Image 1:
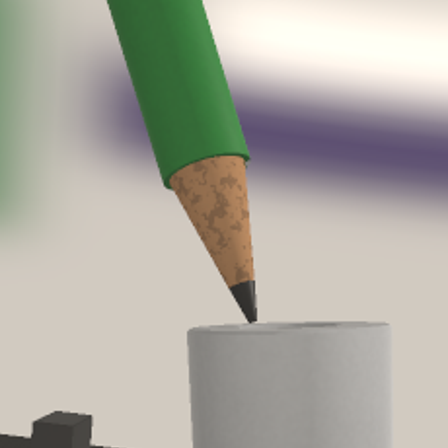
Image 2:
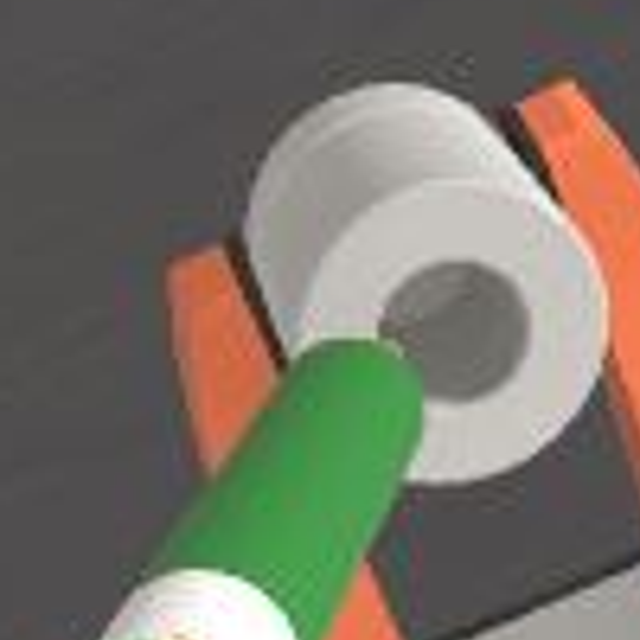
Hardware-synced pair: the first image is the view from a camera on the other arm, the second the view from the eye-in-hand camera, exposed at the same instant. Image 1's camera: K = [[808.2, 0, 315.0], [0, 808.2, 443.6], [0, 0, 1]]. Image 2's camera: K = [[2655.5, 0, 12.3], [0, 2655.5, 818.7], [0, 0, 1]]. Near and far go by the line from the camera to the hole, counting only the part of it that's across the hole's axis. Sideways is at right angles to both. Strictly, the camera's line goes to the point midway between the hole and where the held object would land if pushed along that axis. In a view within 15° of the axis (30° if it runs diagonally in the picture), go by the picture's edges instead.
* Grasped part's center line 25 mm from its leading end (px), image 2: [336, 434]
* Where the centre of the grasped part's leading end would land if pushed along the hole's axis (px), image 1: [253, 326]

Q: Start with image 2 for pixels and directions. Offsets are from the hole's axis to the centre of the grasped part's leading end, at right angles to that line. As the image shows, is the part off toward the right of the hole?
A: No

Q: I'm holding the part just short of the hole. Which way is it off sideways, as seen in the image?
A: Left.
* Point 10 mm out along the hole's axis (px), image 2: [475, 376]
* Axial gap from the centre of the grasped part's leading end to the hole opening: 0.5 mm
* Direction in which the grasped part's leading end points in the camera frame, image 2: [0.28, -0.42, 0.86]
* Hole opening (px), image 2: [452, 337]
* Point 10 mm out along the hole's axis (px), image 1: [287, 243]

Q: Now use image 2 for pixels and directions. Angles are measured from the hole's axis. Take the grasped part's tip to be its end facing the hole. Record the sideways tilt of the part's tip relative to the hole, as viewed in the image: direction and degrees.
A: Right, 14°

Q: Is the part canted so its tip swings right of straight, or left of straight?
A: Right
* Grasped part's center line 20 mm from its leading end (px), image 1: [206, 169]
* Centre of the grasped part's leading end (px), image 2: [390, 342]

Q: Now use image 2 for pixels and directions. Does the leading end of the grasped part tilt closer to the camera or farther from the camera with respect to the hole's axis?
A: Farther

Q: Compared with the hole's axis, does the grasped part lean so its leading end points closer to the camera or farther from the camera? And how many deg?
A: 11 degrees farther
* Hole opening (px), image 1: [290, 325]
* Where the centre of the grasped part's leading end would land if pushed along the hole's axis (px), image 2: [389, 340]
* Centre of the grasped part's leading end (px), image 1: [253, 322]
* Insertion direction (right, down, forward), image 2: [-0.03, -0.46, 0.89]
